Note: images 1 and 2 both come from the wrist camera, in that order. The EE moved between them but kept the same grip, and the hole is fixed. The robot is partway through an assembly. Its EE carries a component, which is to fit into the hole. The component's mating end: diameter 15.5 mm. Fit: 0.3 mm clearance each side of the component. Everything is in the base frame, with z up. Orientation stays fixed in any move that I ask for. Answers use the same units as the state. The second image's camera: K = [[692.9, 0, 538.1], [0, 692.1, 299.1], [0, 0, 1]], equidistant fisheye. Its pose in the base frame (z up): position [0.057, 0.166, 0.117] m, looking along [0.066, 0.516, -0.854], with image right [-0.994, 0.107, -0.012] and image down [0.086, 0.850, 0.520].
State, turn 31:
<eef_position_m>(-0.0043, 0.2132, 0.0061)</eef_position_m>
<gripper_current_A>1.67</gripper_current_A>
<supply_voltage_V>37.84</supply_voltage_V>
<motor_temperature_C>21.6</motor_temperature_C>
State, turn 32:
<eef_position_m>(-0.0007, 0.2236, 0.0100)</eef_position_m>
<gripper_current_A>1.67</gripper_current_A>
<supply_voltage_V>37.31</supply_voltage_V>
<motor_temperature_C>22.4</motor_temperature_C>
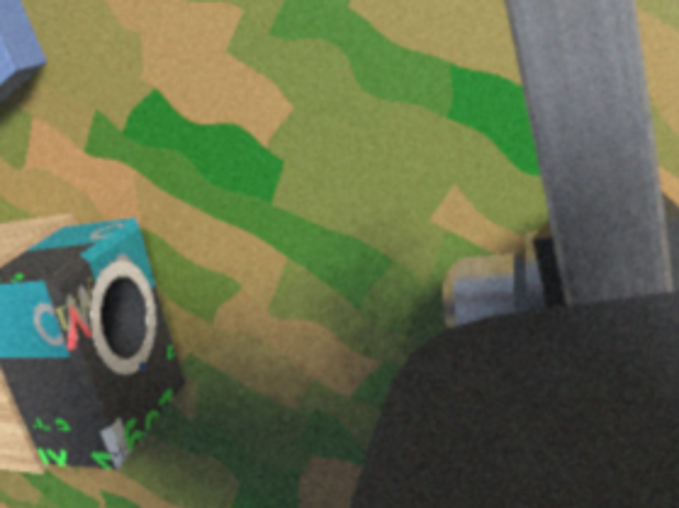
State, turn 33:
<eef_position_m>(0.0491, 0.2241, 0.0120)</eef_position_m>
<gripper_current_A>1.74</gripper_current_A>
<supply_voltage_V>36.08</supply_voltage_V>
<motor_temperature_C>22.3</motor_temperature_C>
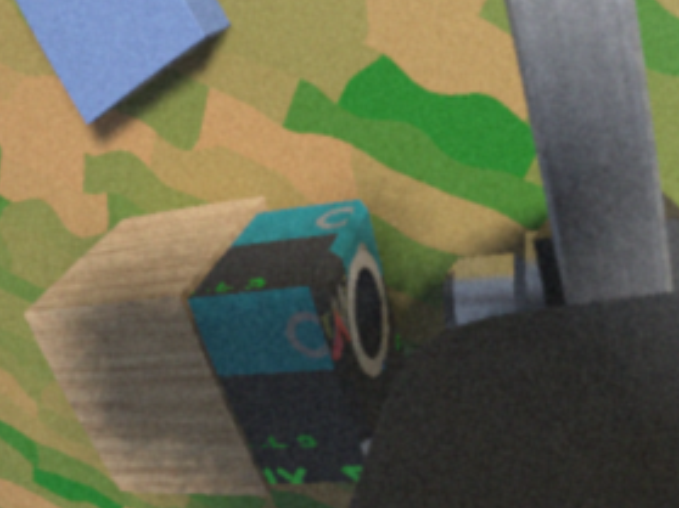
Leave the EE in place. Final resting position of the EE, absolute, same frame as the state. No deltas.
(0.0491, 0.2241, 0.0120)

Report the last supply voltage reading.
36.08 V
